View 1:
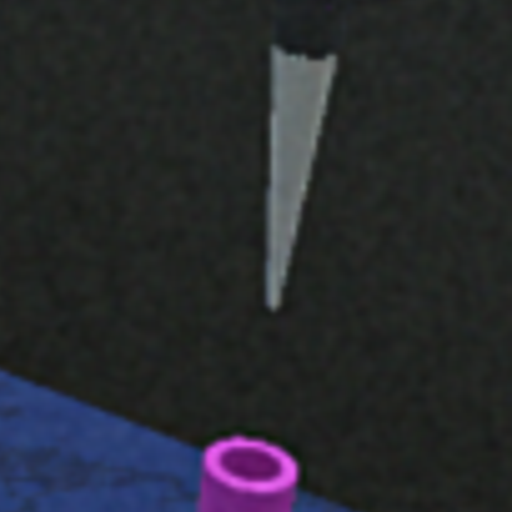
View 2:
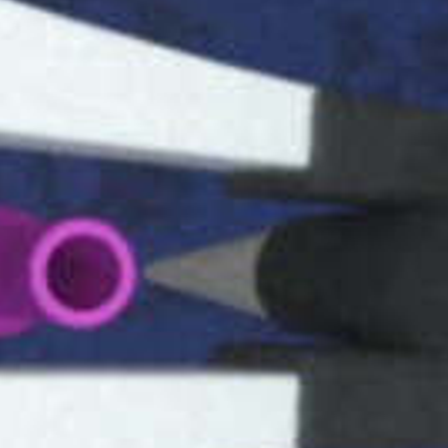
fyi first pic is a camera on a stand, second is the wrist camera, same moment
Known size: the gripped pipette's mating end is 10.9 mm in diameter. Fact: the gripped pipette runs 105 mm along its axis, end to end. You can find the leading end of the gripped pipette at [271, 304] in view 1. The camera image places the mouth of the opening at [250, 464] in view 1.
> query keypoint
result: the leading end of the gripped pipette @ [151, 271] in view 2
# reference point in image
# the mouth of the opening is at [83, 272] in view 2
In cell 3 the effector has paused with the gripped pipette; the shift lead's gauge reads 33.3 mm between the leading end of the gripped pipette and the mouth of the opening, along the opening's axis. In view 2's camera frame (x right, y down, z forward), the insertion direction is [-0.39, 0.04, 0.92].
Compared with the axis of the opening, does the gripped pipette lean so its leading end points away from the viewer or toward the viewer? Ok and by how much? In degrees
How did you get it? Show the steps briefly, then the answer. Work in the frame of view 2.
If it were straight, the gripped pipette would be seen about 18° from end-on
It's seen about 18° from end-on
Its back end leans 18 - 18 = 0°
Answer: 0°
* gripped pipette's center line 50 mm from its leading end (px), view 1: [305, 53]
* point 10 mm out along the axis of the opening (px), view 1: [256, 416]
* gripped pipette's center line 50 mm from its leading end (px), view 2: [302, 275]
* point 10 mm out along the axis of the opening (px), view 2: [102, 273]
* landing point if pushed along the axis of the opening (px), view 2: [83, 270]
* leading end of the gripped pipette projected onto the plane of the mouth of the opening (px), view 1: [251, 465]
